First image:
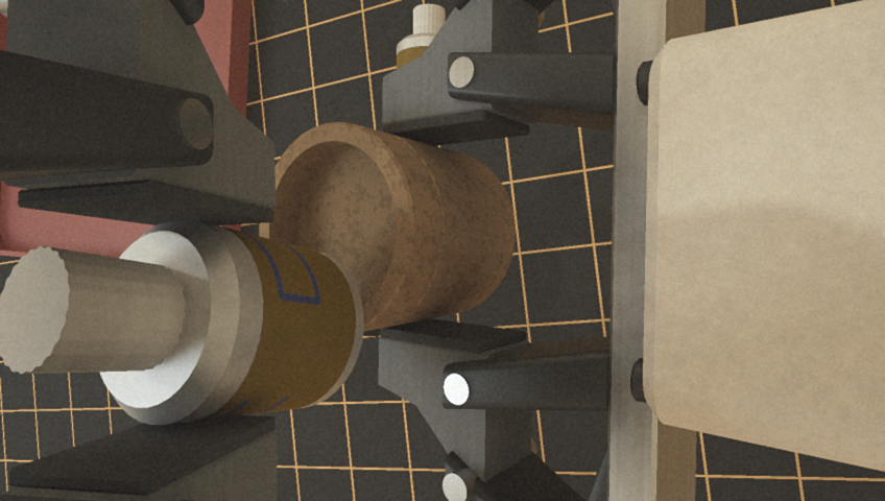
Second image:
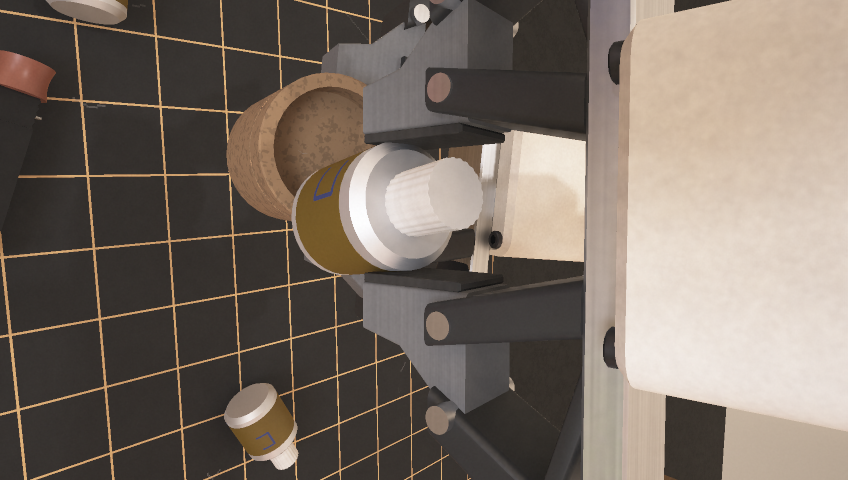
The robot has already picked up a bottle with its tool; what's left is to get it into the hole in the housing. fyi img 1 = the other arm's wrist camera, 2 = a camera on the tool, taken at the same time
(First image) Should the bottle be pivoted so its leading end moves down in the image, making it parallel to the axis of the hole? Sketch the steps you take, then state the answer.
Leading end at [308, 327]
30 mm back along its center line: [124, 315]
If it were straight, that would be at [102, 361]
The difference has a component of 46.2 px up in the image
At about 9.22 px/mm, that's 46.2 / 9.22 = 5.0 mm
Its tail end leans asin(5.0 / 30) = 10° that way, so its leading end points down in the image
So: no

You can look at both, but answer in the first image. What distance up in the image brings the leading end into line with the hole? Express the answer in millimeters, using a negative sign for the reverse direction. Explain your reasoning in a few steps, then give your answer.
Leading end at [308, 327], hole at [326, 228]
Gap along the axis ≈ 4.0 mm
Pushed straight in, it lands at [326, 324]
Its miss has a component of 95.6 px down in the image
Scale that way ≈ 6.18 px/mm
Offset = 95.6 / 6.18 = 15.5 mm
So: 15.5

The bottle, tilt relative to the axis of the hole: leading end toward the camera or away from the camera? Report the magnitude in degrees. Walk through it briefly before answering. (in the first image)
If it were straight, the bottle would be seen about 48° from end-on
It's seen about 40° from end-on
Its tail end leans 48 - 40 = 8° toward the camera, so its leading end points away from the camera
So: away, 8°
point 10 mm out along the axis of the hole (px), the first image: [277, 227]
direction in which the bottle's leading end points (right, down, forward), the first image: [0.45, 0.18, 0.87]
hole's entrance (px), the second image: [336, 151]
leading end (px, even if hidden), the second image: [338, 221]
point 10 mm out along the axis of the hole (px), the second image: [355, 148]
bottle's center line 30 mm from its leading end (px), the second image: [422, 201]
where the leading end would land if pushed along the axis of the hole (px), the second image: [331, 220]

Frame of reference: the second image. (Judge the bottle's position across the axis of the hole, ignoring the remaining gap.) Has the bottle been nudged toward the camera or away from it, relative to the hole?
Toward it

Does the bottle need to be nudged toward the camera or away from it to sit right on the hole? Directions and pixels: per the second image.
Away from it
